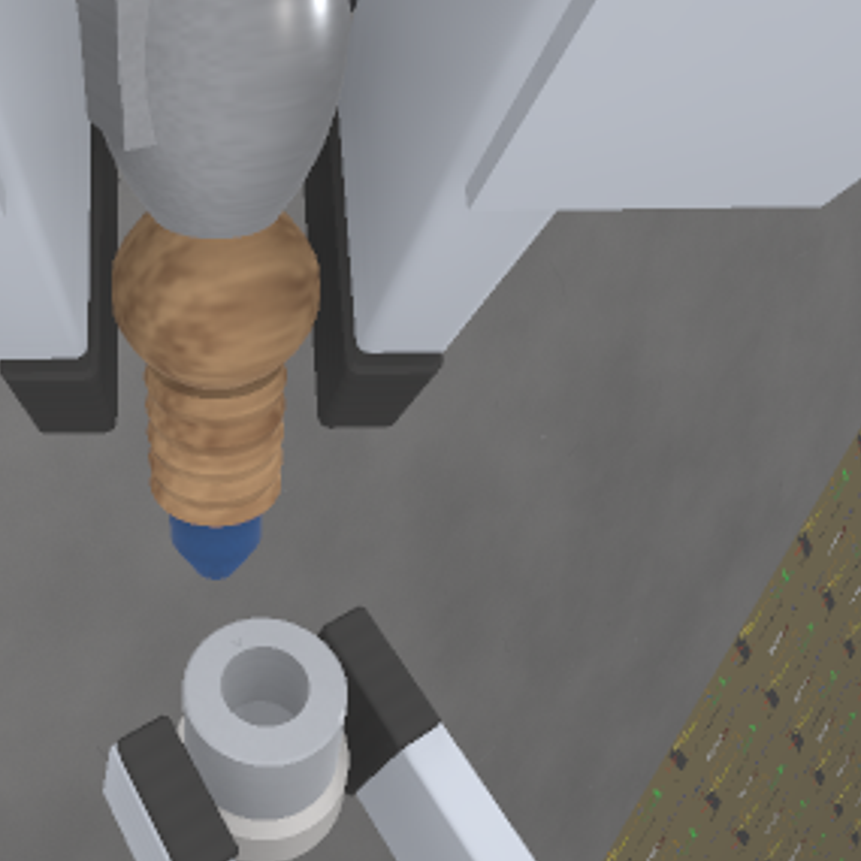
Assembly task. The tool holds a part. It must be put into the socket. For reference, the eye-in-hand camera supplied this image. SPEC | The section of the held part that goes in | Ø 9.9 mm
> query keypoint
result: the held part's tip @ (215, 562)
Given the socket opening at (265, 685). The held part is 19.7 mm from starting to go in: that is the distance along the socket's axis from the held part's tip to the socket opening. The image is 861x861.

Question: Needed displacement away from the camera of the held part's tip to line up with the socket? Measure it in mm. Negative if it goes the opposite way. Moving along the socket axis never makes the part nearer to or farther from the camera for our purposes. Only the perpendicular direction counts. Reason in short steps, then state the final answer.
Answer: Tip at (215, 562), socket at (265, 685)
Gap along the axis ≈ 19.7 mm
Pushed straight in, it lands at (215, 664)
Its miss has a component of 18.5 px away from the camera
Scale that way ≈ 7.17 px/mm
Offset = 18.5 / 7.17 = 2.6 mm
Answer: -2.6
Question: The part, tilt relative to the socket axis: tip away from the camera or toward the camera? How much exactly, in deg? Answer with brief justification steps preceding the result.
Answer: Tip at (215, 562)
50 mm back along its center line: (215, 134)
If it were straight, that would be at (217, 149)
The difference has a component of 15.7 px away from the camera
At about 5.59 px/mm, that's 15.7 / 5.59 = 2.8 mm
Its rear end leans asin(2.8 / 50) = 3° that way, so its tip points toward the camera
Answer: 3° toward
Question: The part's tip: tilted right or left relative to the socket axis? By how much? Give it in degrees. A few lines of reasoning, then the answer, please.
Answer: Tip at (215, 562)
50 mm back along its center line: (215, 134)
If it were straight, that would be at (217, 149)
The difference has a component of 3.5 px left
At about 12.6 px/mm, that's 3.5 / 12.6 = 0.3 mm
Its rear end leans asin(0.3 / 50) = 0° that way
Answer: 0°
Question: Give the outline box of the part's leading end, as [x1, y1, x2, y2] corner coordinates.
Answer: [193, 546, 237, 579]
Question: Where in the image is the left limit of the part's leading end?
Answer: (193, 561)
